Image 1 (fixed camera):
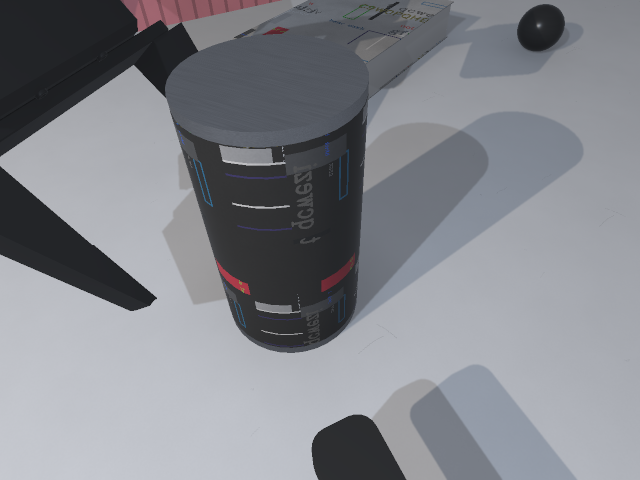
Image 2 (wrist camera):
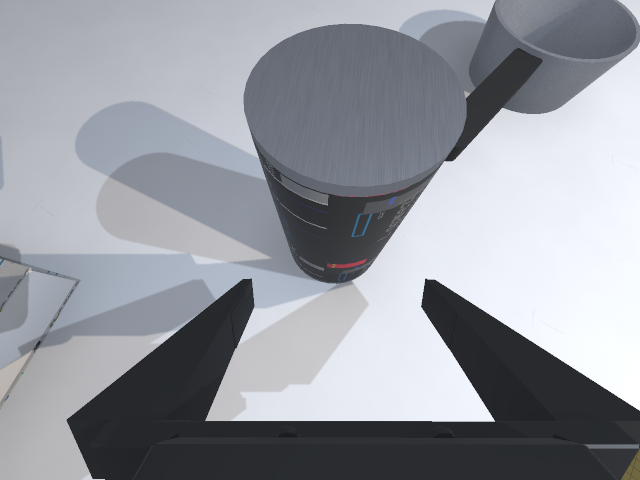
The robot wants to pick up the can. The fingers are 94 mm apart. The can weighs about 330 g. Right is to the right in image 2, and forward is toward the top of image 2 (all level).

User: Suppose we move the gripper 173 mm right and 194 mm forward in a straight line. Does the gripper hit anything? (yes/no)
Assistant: yes
